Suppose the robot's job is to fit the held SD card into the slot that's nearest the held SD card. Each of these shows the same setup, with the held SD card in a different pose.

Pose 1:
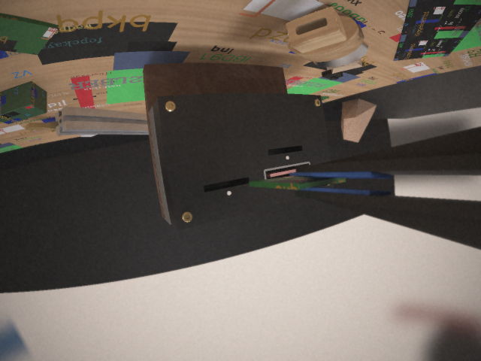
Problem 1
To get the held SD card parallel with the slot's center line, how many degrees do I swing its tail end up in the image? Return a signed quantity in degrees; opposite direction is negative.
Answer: 0
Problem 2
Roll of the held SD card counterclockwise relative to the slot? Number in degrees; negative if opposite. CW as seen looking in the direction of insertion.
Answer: -4
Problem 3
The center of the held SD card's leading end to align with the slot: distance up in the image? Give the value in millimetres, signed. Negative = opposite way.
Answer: -3
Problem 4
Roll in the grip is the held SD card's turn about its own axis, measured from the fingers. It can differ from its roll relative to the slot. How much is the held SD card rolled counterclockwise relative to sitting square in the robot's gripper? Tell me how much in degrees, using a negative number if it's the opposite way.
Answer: +9
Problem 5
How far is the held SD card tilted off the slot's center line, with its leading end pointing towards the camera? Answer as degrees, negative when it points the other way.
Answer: 0
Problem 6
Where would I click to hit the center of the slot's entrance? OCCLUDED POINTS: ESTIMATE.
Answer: (227, 184)
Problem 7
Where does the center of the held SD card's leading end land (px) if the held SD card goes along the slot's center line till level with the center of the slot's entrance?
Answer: (249, 180)

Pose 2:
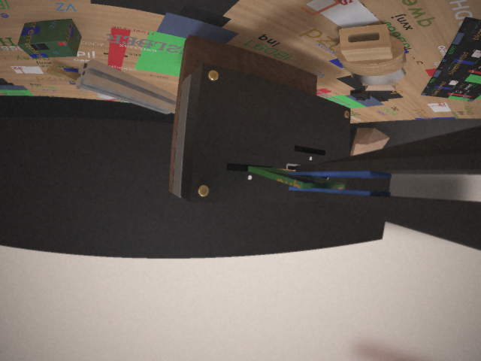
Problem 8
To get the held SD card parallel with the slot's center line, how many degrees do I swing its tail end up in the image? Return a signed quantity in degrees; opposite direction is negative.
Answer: +7
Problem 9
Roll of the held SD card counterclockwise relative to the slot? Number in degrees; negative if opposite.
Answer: 0
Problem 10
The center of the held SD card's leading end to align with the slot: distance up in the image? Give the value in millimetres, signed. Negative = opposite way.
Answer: 0
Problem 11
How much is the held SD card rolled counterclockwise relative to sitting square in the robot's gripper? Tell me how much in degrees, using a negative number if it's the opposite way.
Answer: +1
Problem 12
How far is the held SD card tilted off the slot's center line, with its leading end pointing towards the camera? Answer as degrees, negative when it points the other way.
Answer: +3
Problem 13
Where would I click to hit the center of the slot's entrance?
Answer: (250, 168)
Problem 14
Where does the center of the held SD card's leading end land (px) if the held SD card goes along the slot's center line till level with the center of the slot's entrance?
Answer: (255, 168)
